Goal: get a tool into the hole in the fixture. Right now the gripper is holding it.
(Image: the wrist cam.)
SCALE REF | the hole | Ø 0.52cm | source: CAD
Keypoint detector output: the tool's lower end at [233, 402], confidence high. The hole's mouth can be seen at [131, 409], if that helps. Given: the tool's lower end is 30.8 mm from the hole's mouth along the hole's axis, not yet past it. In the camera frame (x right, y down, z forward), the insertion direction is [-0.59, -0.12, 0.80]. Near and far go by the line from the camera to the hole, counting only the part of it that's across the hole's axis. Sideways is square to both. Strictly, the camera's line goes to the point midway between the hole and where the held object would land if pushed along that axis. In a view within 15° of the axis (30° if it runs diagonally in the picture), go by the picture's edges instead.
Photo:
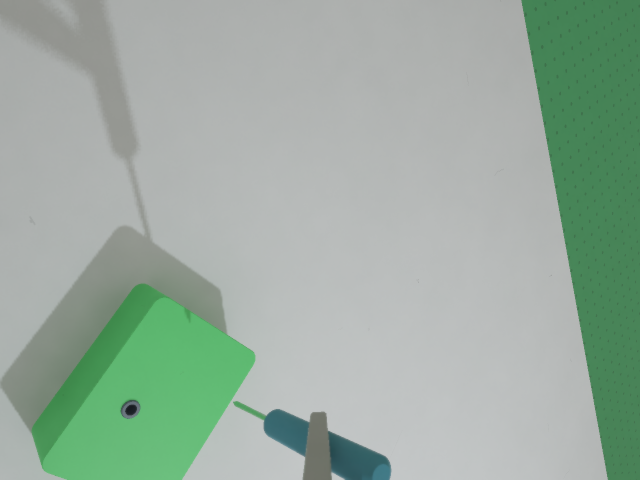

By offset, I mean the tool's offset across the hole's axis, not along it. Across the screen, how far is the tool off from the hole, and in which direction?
32 mm to the right

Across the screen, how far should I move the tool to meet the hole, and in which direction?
32 mm to the left

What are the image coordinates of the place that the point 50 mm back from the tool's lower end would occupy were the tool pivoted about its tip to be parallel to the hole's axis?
[296, 454]

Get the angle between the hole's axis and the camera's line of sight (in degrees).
29°

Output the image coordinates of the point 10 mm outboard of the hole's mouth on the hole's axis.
[137, 419]

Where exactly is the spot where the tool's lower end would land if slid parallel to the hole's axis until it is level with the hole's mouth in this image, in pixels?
[204, 378]

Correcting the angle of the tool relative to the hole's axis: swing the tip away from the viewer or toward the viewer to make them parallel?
toward

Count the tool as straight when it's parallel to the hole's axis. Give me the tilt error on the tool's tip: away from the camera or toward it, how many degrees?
Away from the camera, 10°

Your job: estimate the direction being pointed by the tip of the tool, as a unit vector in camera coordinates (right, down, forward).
[-0.55, 0.07, 0.83]

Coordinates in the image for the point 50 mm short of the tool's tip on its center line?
[290, 430]

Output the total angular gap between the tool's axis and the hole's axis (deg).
11°
